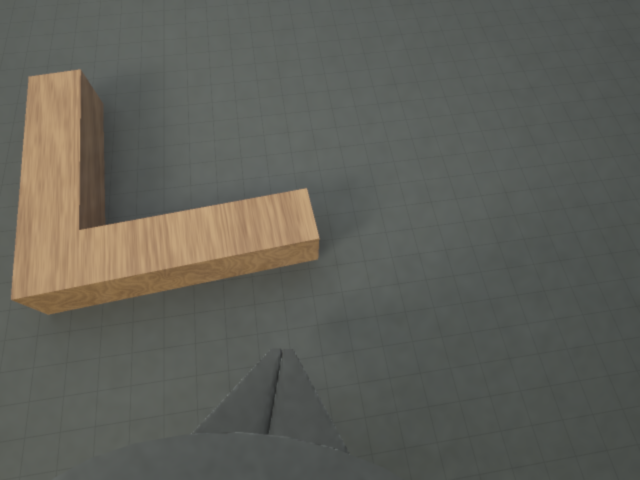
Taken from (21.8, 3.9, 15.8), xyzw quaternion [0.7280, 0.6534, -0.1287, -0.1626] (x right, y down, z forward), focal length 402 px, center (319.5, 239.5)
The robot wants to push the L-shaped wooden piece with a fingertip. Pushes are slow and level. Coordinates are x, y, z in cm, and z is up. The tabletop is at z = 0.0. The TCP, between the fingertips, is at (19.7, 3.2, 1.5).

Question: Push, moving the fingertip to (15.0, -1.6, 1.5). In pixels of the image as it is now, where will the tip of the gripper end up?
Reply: (148, 242)

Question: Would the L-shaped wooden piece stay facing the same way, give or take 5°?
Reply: Yes
